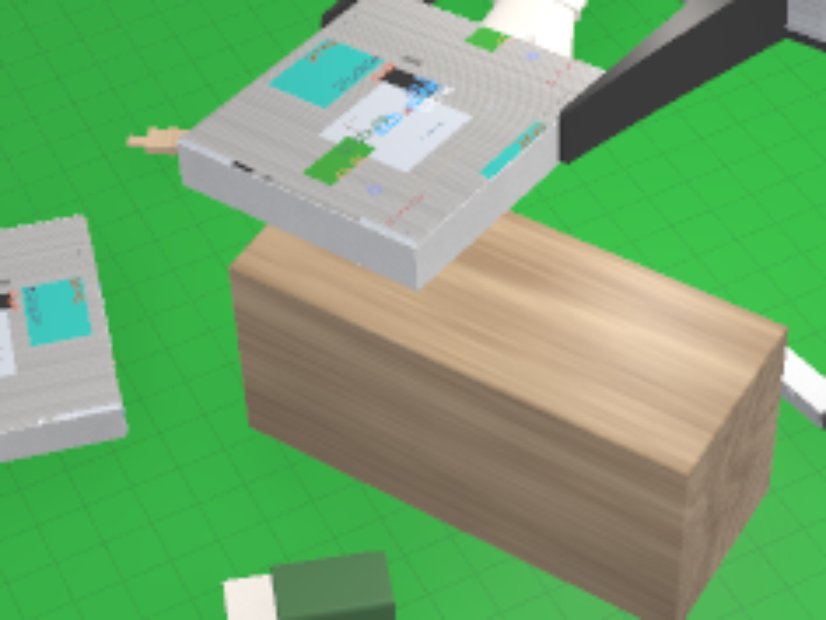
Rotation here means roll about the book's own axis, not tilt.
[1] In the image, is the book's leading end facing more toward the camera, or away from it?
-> Toward
